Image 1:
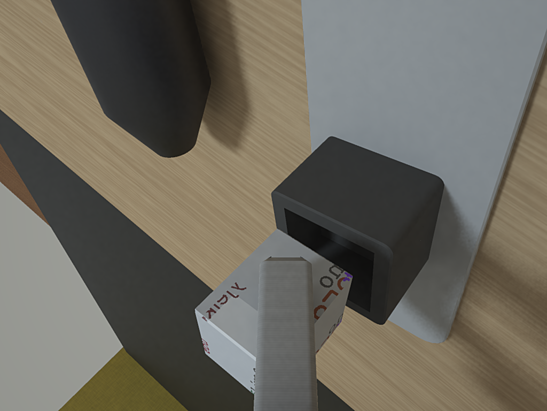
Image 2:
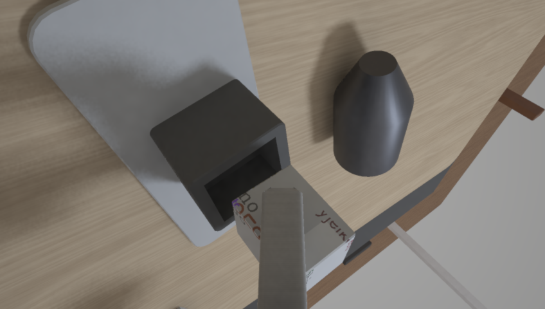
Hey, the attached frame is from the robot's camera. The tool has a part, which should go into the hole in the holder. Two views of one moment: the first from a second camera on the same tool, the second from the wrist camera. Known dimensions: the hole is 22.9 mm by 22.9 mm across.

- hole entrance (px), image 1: (328, 261)
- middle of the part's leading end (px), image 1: (311, 275)
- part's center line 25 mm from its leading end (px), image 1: (235, 361)
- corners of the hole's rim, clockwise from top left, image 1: (284, 207), (374, 253), (369, 312), (292, 267)
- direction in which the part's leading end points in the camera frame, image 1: [0.63, -0.58, 0.52]
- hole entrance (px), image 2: (248, 182)
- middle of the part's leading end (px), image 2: (262, 199)
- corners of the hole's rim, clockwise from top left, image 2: (203, 185), (275, 136), (283, 179), (224, 221)
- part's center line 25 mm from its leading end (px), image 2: (321, 271)
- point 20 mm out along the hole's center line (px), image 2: (291, 233)
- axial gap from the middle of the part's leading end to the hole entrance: 6.2 mm
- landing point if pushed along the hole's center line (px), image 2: (249, 184)
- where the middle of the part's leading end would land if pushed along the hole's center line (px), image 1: (327, 256)
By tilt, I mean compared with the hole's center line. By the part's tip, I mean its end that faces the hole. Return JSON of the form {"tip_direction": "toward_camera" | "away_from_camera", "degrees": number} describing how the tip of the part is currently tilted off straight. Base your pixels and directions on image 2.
{"tip_direction": "toward_camera", "degrees": 3}
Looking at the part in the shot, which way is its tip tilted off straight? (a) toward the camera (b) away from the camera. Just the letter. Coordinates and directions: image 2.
a
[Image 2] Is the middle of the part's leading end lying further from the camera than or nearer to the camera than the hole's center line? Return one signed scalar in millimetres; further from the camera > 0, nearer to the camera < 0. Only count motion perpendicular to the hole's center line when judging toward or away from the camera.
1.7
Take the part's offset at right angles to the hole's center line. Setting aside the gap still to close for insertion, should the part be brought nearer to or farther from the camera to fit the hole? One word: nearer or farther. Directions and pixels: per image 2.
nearer
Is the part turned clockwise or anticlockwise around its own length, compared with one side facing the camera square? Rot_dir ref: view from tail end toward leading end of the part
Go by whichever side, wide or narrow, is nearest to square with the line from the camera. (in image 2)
clockwise
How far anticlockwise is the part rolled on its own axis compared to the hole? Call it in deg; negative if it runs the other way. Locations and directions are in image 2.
-7
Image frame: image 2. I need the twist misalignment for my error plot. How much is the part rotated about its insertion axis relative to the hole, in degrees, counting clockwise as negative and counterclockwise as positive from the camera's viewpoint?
-7°
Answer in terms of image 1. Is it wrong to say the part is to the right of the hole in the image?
Yes
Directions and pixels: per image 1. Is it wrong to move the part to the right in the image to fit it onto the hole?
No
